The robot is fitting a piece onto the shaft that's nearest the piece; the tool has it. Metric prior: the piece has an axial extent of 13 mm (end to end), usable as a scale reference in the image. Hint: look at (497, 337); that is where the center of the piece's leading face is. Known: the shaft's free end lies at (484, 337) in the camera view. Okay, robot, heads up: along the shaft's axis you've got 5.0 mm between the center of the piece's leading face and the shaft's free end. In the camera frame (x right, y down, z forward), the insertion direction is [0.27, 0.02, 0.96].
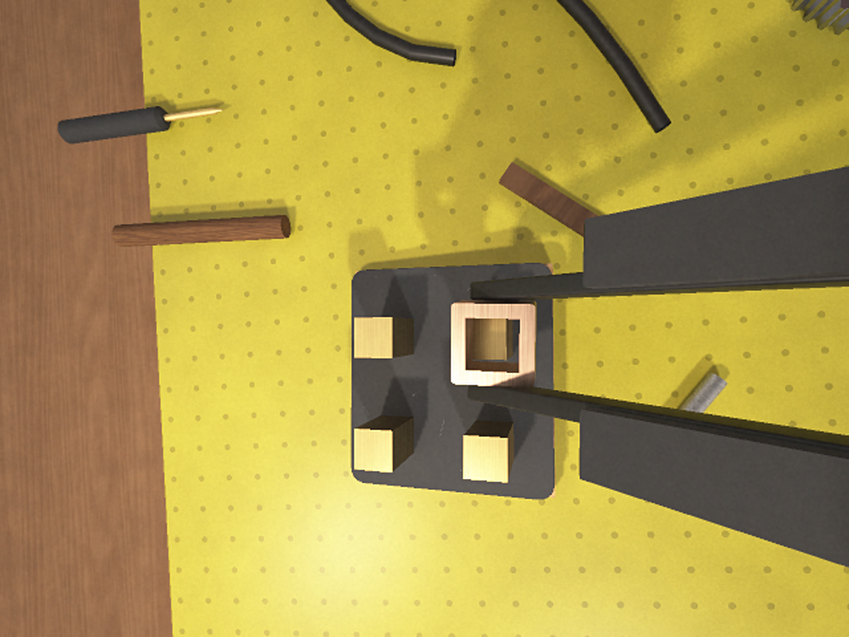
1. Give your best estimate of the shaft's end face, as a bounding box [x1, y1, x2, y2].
[462, 316, 506, 360]
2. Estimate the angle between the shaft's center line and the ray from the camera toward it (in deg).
8°
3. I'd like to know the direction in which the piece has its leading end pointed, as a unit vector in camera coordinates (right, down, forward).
[0.27, -0.12, 0.96]
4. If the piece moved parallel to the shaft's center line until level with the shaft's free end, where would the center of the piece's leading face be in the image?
(498, 337)
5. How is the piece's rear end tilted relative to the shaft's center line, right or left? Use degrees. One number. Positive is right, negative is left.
0
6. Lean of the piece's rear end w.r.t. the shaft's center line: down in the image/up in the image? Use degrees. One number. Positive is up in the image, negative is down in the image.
-8
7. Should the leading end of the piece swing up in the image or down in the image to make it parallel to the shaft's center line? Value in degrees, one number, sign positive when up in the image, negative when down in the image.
-8
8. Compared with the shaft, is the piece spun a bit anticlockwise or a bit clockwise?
clockwise
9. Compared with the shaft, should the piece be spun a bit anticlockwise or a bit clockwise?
anticlockwise
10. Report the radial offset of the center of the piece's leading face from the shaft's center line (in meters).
0.005 m
